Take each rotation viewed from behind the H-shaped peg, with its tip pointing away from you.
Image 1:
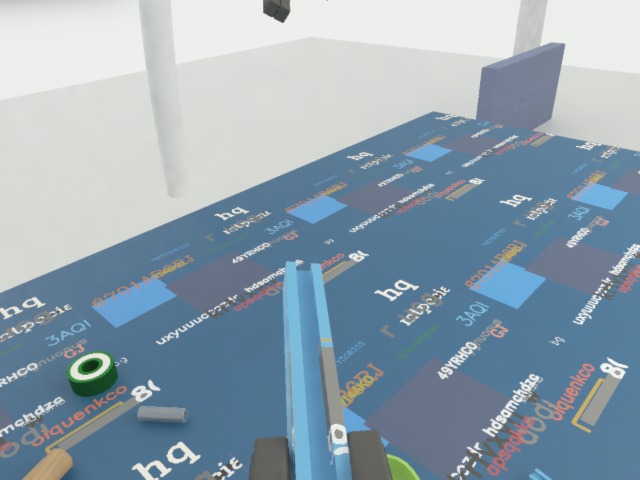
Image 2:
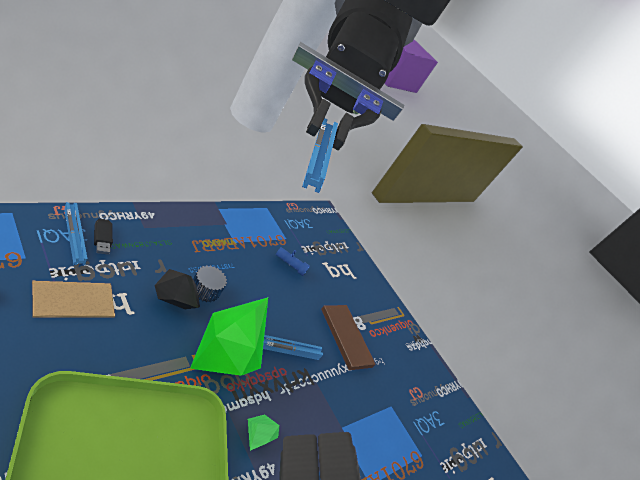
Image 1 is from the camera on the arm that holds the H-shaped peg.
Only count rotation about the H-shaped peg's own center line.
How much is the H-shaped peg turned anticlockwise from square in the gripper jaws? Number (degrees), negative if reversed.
-10
